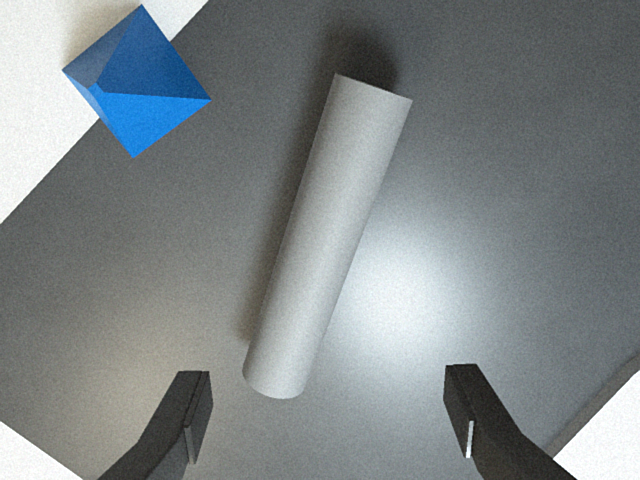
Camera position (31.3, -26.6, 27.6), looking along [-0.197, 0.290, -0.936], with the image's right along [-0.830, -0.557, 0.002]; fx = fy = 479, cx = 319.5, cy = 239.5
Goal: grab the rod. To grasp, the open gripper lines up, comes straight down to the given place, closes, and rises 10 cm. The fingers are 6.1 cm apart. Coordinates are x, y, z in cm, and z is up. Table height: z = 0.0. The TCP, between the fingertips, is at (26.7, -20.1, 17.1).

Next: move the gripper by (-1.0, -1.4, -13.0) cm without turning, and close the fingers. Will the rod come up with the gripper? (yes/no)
no

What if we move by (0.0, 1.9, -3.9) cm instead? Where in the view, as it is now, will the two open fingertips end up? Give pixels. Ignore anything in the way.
(208, 354) and (381, 350)

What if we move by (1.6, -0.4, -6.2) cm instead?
(215, 256) and (377, 252)

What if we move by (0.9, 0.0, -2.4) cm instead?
(202, 325) and (402, 320)

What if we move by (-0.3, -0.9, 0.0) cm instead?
(238, 367) and (474, 361)

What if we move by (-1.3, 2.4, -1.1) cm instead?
(218, 440) and (418, 435)

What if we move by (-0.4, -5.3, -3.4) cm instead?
(334, 200) and (538, 194)

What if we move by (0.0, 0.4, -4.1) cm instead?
(231, 319) and (407, 315)
